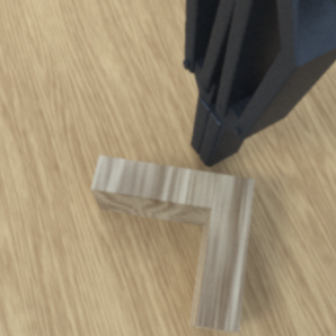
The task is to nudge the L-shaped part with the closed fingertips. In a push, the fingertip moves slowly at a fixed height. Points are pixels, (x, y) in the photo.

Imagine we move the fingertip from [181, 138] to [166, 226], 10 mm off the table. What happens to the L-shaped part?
It slides, and turns counterclockwise by about 30° (seen from above).
